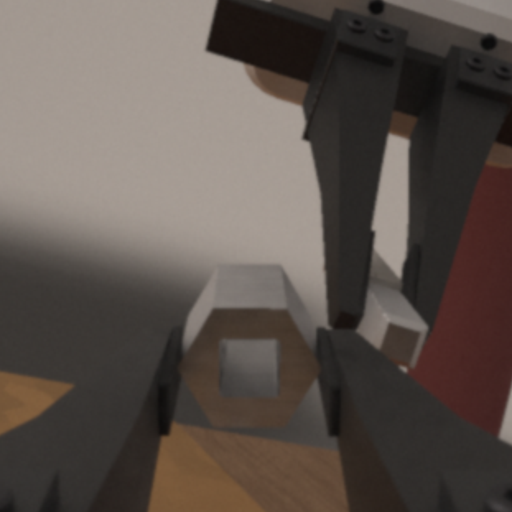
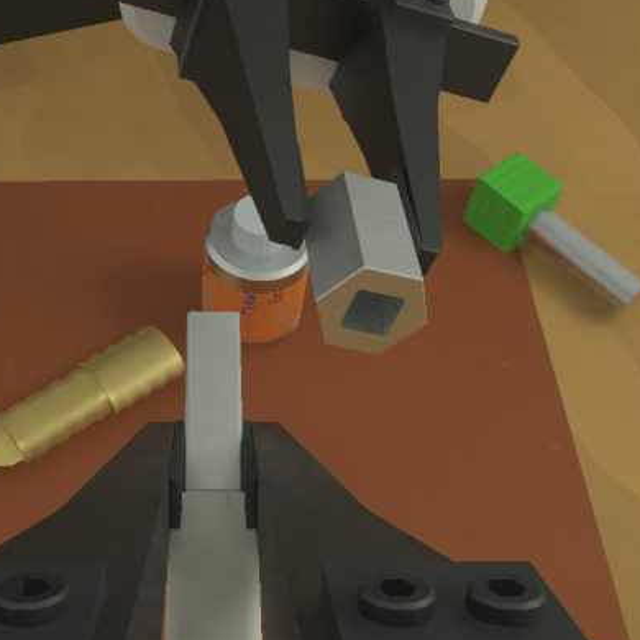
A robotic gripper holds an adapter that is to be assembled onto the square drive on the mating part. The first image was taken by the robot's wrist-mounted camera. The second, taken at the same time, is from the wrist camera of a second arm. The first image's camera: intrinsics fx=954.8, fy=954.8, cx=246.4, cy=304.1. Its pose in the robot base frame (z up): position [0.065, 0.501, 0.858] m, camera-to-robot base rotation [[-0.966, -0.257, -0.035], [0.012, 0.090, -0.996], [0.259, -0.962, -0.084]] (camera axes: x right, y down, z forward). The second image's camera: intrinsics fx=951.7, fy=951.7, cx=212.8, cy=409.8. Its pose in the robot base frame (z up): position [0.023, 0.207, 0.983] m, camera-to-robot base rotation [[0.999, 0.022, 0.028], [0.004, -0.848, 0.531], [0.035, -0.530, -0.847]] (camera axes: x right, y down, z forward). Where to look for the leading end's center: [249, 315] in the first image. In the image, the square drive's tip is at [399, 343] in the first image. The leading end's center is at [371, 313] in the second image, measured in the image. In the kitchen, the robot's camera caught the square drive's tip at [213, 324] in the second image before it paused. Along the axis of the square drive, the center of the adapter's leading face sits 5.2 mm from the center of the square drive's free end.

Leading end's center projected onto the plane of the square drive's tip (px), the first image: [250, 310]
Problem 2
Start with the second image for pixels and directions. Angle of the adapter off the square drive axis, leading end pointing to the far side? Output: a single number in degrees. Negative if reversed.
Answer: -4
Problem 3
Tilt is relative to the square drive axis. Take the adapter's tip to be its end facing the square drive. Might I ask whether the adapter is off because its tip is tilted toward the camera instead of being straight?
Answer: Yes
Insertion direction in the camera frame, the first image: [0.02, -0.19, 0.98]
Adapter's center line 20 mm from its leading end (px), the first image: [249, 348]
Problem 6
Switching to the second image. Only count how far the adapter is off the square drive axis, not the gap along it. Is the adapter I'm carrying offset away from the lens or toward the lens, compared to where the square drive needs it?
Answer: It's offset away from the lens.
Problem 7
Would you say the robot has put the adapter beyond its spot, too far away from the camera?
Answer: Yes
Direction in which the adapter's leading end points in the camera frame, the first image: [0.00, -0.27, 0.96]
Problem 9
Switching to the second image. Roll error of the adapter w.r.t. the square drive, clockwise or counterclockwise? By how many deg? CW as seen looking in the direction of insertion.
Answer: 17 deg counterclockwise
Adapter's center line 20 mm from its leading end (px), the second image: [357, 247]
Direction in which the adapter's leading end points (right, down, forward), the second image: [0.03, 0.74, -0.67]
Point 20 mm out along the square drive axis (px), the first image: [415, 369]
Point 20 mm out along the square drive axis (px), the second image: [213, 250]
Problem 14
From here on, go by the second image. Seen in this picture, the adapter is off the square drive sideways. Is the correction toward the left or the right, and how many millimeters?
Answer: Toward the left, 29.7 mm
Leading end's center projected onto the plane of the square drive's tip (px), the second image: [374, 333]
